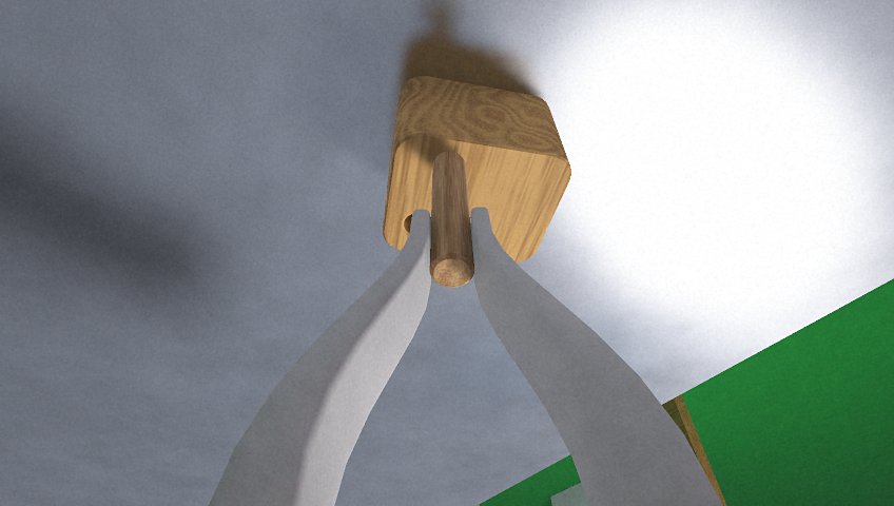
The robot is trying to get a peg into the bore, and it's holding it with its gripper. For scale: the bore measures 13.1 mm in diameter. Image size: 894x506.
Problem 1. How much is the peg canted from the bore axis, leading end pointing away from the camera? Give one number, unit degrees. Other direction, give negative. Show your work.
If it were straight, the peg would be seen about 35° from end-on
It's seen about 27° from end-on
Its rear end leans 35 - 27 = 8° toward the camera, so its leading end points away from the camera
=> 8

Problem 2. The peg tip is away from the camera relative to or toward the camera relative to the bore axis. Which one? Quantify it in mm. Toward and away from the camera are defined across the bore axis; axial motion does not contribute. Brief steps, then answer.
Leading end at [448, 164], bore at [418, 226]
Gap along the axis ≈ 1.1 mm
Pushed straight in, it lands at [448, 163]
Its miss has a component of 62.5 px toward the camera
Scale that way ≈ 1.95 px/mm
Offset = 62.5 / 1.95 = 32.1 mm
=> 32.1 mm toward

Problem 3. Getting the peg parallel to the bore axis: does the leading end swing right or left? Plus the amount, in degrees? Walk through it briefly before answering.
Leading end at [448, 164]
50 mm back along its center line: [451, 243]
If it were straight, that would be at [453, 260]
The difference has a component of 2.8 px left
At about 3.35 px/mm, that's 2.8 / 3.35 = 0.8 mm
Its rear end leans asin(0.8 / 50) = 1° that way, so its leading end points right
=> 1° left
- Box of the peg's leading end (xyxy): [435, 152, 462, 176]
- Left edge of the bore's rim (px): [403, 226]
